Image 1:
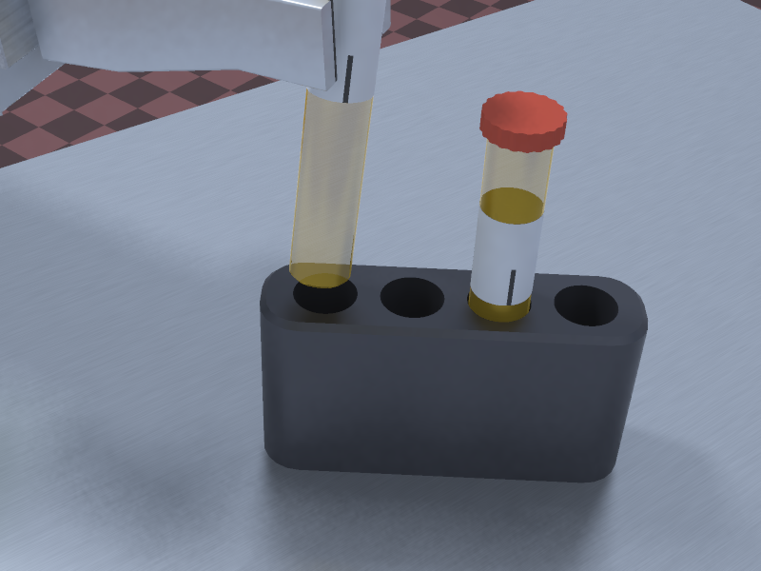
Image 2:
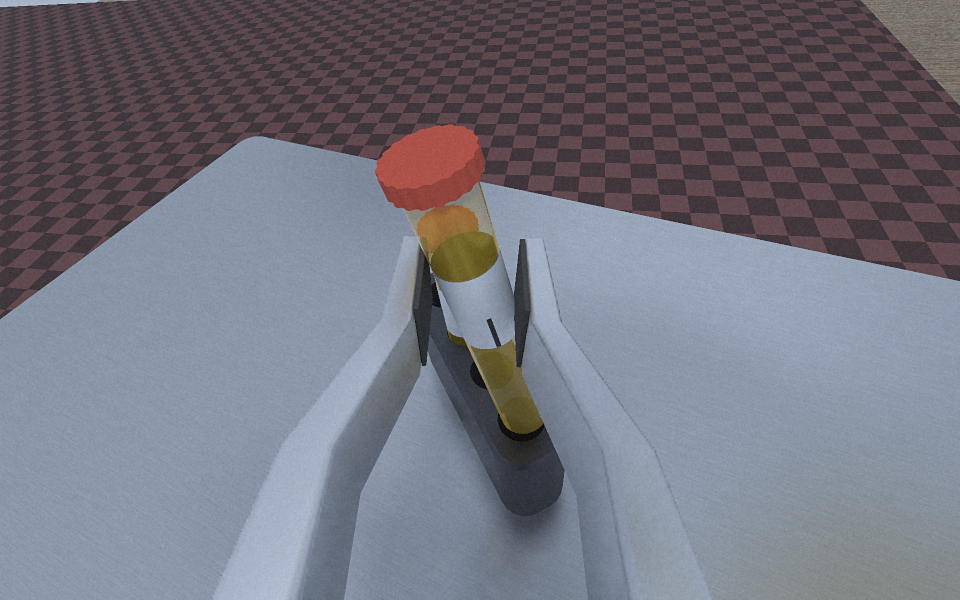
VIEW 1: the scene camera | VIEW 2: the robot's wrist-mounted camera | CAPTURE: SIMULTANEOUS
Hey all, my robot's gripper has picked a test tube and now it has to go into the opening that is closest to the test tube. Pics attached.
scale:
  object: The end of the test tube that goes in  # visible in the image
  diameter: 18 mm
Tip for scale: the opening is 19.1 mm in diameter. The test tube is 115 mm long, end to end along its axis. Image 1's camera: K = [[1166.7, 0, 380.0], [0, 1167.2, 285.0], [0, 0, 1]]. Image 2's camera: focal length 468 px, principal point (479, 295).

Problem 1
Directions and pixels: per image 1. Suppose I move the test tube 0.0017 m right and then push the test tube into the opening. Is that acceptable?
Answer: Not yet. Swing the test tube's top 5° left and 7° towards the camera, pivoting on its tip. Then make that move, and push it straight in.
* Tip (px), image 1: (319, 273)
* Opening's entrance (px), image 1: (325, 293)
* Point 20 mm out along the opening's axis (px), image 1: (326, 238)
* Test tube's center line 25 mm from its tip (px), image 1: (328, 196)
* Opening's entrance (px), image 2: (521, 418)
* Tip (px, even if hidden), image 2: (524, 412)
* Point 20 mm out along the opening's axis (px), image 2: (520, 394)
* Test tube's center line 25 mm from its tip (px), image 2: (511, 379)
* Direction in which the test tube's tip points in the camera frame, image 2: [0.25, 0.64, 0.73]
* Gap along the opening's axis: 0.0077 m
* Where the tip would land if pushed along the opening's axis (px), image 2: (524, 421)
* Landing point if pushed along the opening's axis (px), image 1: (319, 294)
